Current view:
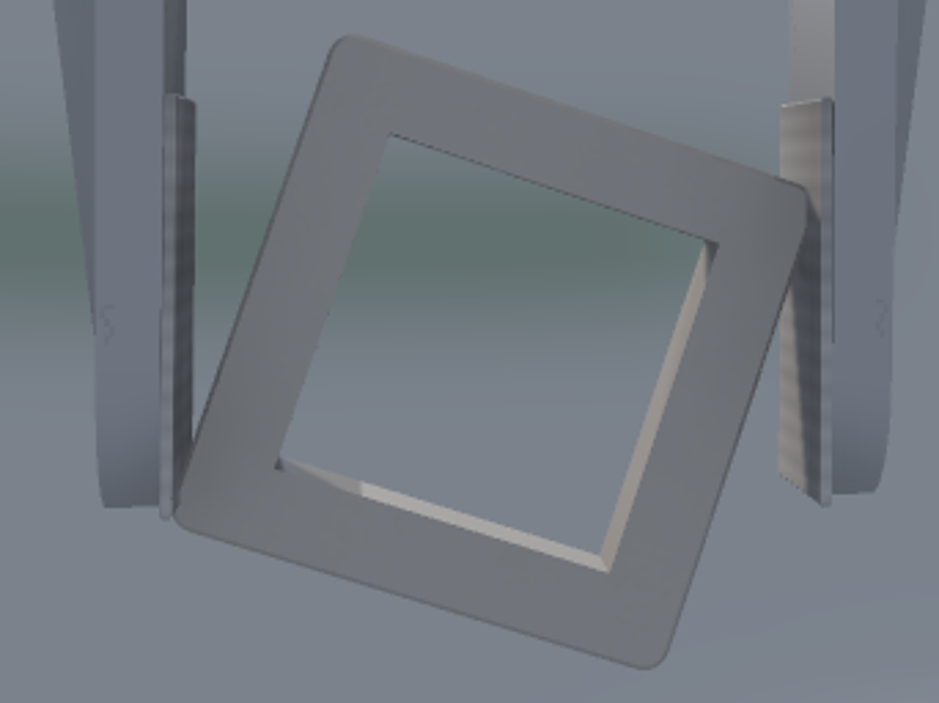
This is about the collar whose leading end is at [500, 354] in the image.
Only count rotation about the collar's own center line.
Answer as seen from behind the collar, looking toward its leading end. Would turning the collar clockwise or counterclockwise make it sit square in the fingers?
clockwise

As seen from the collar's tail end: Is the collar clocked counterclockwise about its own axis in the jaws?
yes

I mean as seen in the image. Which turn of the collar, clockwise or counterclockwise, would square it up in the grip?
counterclockwise
